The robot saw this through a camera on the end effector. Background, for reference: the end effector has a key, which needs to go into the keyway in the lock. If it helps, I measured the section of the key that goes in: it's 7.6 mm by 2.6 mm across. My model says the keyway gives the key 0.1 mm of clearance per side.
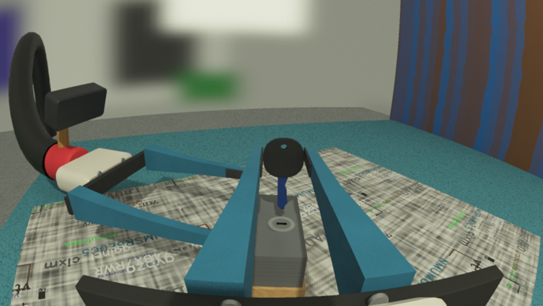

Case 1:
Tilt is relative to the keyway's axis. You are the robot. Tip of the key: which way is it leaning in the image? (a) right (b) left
a
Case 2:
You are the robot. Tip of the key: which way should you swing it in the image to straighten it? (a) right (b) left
b
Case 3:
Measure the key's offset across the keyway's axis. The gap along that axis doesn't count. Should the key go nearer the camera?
Yes
